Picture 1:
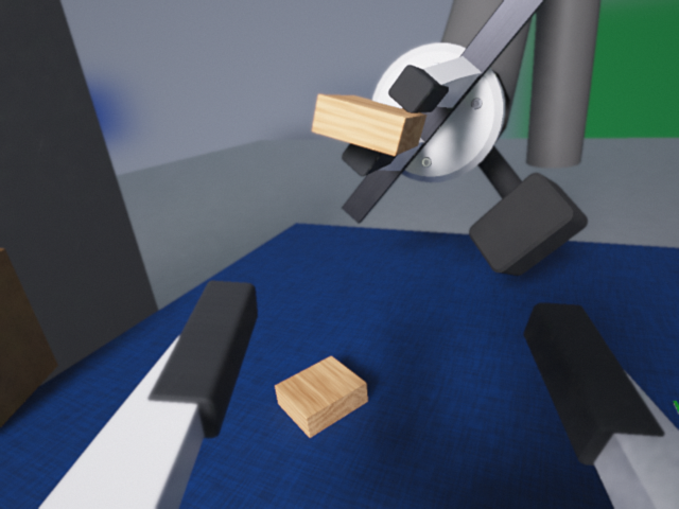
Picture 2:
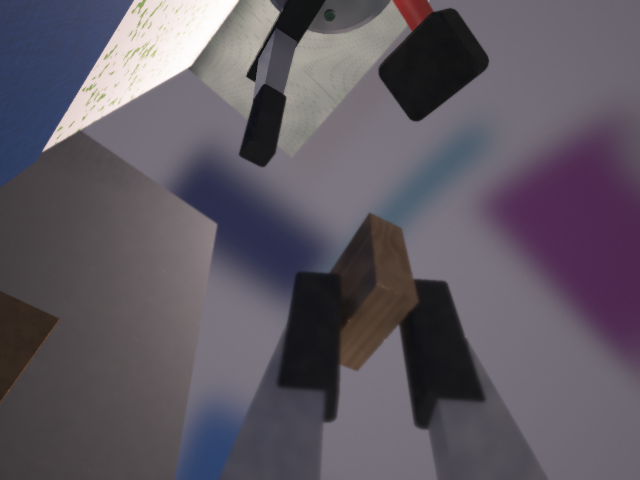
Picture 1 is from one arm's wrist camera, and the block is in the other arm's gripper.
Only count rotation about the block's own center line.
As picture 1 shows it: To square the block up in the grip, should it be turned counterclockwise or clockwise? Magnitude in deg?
clockwise, 24.4 deg
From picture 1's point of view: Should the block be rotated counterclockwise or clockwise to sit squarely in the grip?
clockwise
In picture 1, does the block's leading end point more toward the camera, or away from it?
toward
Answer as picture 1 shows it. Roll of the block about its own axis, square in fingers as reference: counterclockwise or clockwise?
counterclockwise
